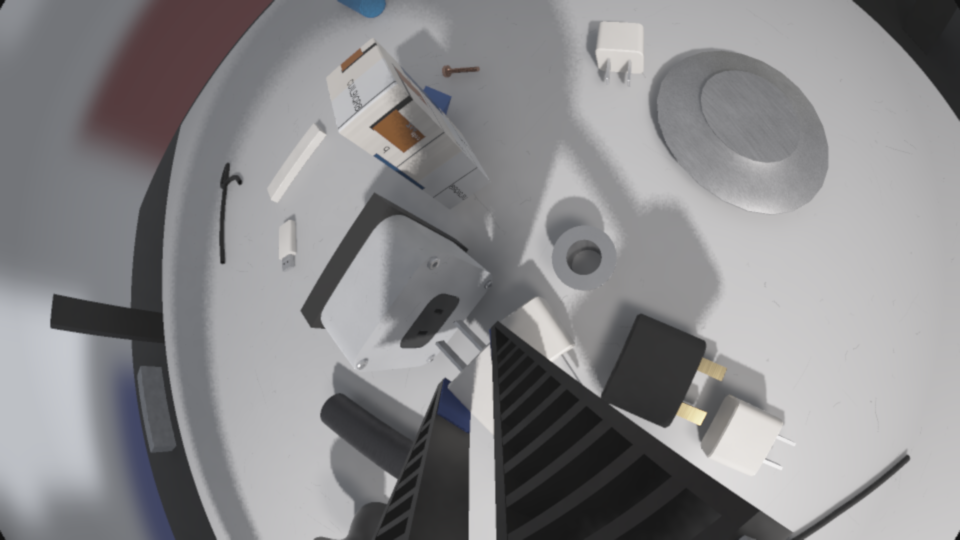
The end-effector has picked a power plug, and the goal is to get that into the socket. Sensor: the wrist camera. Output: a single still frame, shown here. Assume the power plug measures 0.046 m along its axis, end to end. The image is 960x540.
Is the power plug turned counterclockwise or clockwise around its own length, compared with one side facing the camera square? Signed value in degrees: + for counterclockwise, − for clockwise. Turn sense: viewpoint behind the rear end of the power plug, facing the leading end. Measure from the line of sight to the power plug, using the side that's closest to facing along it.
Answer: 22
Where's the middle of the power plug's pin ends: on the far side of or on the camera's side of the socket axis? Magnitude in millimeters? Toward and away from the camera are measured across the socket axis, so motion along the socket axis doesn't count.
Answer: 3 mm to the camera's side
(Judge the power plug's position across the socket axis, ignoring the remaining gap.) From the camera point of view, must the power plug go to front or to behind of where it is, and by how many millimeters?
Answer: To behind, 3 mm
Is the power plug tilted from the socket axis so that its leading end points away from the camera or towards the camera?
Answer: towards
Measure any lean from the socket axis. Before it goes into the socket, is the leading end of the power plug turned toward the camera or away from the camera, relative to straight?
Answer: toward
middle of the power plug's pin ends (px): (447, 331)
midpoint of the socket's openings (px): (430, 322)
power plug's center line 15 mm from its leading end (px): (471, 356)
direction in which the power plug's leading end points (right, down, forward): [-0.69, -0.66, 0.30]
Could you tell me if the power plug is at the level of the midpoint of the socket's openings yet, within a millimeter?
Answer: no
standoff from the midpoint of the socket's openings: 10 mm
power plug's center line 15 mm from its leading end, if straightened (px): (471, 355)
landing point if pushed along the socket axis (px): (432, 316)
